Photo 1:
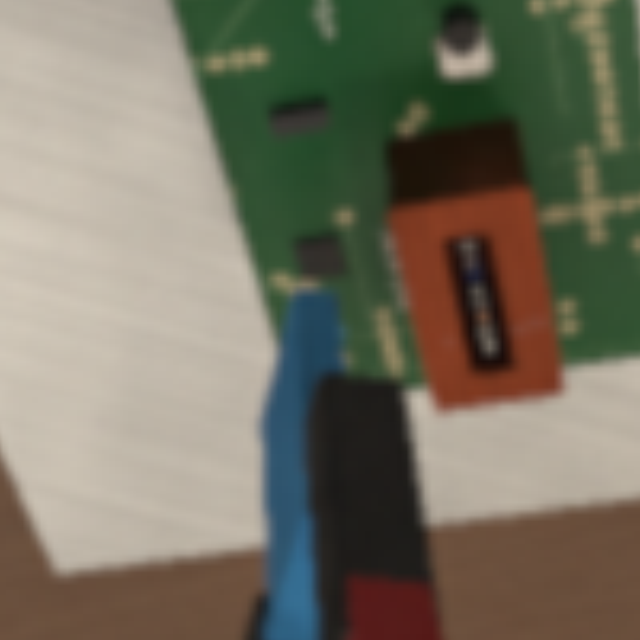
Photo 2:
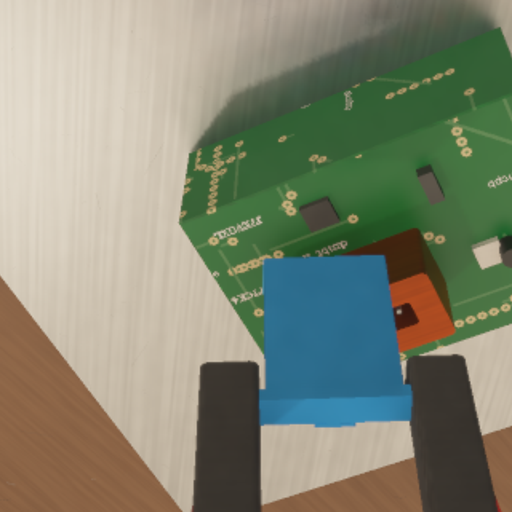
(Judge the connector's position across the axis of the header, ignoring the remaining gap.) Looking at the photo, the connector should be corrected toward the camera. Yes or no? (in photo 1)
Yes

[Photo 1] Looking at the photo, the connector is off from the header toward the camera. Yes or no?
No

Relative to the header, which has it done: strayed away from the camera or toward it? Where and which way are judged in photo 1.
away

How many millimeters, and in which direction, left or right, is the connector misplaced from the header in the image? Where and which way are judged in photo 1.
19 mm, left

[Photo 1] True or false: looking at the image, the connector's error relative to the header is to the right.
False

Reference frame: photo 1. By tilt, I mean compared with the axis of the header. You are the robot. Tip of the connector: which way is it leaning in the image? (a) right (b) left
b

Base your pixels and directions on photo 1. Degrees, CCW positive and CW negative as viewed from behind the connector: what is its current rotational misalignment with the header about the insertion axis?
-24°
